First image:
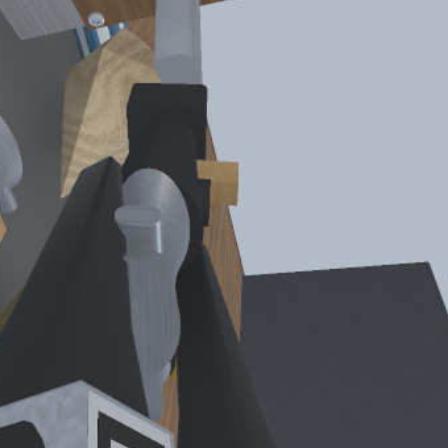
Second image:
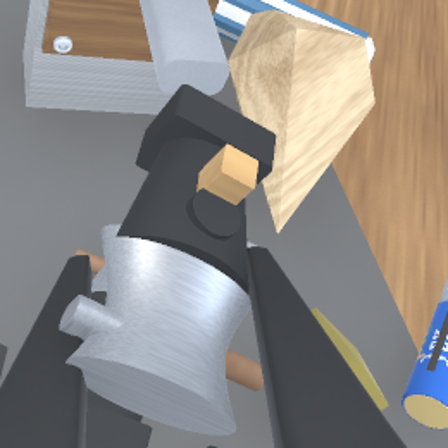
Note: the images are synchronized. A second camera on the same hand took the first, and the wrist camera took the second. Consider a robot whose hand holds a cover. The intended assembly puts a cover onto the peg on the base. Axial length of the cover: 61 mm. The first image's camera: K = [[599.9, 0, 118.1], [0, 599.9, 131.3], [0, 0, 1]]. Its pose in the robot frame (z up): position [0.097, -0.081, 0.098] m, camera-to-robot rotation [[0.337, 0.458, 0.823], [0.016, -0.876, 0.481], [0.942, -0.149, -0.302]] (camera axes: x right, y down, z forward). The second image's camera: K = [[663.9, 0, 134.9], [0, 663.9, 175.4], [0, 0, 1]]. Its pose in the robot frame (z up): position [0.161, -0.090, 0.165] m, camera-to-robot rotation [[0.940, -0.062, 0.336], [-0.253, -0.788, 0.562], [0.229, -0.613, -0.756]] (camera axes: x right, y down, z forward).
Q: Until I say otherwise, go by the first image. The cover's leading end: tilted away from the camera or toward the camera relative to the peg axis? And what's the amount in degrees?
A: away, 21°
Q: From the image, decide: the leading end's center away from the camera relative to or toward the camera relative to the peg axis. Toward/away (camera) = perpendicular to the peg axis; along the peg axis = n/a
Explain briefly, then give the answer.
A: The first image: leading end at (170,123), peg at (178,75)
The second image: leading end at (209,133), peg at (194,78)
Let g be the gap along the axis, d the offset away from the first image's camera, and s the offset to the right in the first image
s ≈ -2.2 mm
In the first image it looks 12.2 mm out along the axis: 0.76 g + 0.65 d + 0.01 s = 12.2
In the second image it looks 0.0 mm across the axis (right is positive): 0.73 d + 0.69 s = 0.0
Solving: g = 14.3 mm, d = 2.1 mm
So: away
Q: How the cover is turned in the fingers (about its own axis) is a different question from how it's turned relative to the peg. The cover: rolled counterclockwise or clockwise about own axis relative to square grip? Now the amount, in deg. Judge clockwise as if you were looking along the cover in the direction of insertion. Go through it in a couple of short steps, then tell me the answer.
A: Across its leading end, its midline runs from (134,122) to (206,125)
Square in the fingers, that would run from (140,137) to (201,109)
So it's rolled about 31° clockwise
So: clockwise, 31°
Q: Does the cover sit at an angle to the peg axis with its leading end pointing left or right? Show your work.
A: Leading end at (170,123)
50 mm back along its center line: (144,270)
If it were straight, that would be at (168,320)
The difference has a component of 22.4 px left
At about 5.13 px/mm, that's 22.4 / 5.13 = 4.4 mm
Its tail end leans asin(4.4 / 50) = 5° that way, so its leading end points right
So: right
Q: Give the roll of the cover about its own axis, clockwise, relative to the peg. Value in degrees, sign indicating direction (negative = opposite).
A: 14
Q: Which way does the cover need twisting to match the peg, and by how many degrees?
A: Counterclockwise, 14°
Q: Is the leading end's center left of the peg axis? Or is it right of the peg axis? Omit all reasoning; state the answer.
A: left
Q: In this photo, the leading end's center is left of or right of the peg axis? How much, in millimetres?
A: left, 2.2 mm
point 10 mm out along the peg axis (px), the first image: (178,105)
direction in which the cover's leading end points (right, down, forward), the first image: [0.16, -0.55, 0.82]
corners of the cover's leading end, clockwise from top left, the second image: (183,80), (279,134), (231,179), (143,132)
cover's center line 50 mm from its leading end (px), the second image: (165,333)
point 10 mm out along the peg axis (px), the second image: (203,110)
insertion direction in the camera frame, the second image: [-0.14, -0.79, 0.60]
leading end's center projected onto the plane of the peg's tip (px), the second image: (196,86)
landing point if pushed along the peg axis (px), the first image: (170,80)
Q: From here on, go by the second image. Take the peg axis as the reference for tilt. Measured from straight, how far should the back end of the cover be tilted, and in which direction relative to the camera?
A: 11°, away from the camera
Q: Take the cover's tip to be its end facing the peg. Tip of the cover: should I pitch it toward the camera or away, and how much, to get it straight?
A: Toward, 11°
